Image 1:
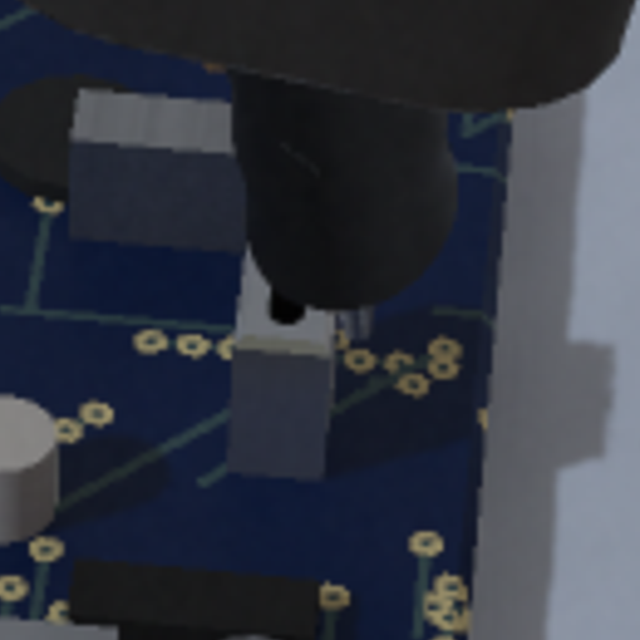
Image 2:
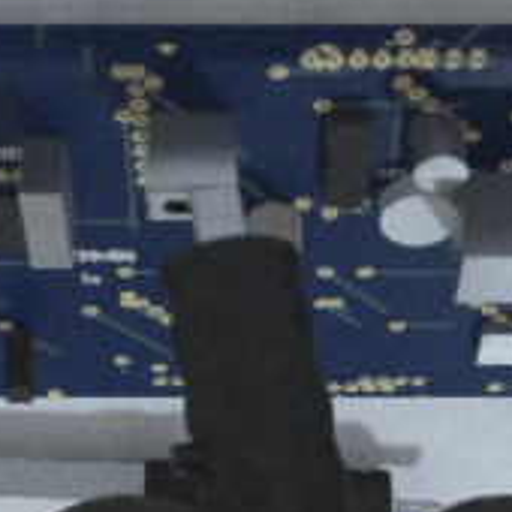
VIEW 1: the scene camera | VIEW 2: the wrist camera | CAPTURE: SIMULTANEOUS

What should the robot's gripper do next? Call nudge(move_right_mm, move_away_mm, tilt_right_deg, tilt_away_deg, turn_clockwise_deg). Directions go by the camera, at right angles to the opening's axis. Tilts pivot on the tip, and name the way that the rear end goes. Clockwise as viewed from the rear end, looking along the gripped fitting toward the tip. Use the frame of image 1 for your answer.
nudge(-3.0, 1.8, 7, 10, -6)

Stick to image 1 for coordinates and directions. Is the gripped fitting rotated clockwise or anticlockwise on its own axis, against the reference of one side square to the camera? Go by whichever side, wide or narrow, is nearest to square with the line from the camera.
Clockwise
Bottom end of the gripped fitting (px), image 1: (363, 303)
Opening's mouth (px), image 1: (289, 288)
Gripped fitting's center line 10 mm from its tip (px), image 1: (344, 144)
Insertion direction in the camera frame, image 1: [-0.05, 0.71, 0.71]
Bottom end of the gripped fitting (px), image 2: (213, 191)
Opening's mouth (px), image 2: (191, 206)
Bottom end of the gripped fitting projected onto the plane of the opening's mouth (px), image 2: (213, 180)
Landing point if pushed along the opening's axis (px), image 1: (362, 323)

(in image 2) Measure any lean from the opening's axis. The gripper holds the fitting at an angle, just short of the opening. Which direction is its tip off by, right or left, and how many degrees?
Left, 11 degrees

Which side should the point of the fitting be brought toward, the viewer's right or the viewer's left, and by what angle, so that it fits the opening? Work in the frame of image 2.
The viewer's right, 11°
